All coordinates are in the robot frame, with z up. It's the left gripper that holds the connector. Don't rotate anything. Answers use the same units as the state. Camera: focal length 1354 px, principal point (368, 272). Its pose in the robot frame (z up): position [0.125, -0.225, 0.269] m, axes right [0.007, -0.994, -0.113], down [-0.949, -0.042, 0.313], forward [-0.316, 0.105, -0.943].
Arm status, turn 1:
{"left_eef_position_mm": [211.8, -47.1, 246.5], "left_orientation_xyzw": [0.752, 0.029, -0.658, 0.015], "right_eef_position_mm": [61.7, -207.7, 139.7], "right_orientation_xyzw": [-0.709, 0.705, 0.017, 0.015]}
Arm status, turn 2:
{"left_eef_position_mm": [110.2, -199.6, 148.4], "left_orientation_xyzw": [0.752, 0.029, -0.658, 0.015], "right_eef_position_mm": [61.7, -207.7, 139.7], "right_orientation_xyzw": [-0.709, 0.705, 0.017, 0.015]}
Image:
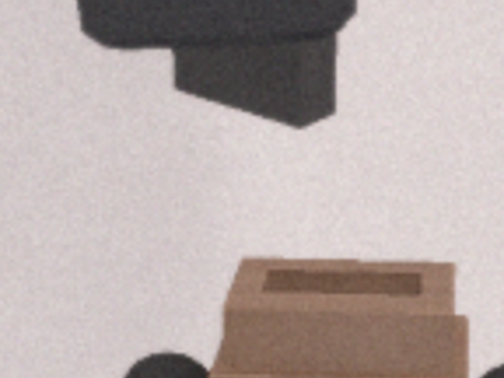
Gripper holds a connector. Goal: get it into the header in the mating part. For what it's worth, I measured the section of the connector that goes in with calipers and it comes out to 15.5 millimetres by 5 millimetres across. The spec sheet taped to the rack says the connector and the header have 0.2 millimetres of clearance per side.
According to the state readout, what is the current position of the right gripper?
[61.7, -207.7, 139.7]
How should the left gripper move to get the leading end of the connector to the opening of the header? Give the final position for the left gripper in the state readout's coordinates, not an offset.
[90.8, -207.2, 141.9]
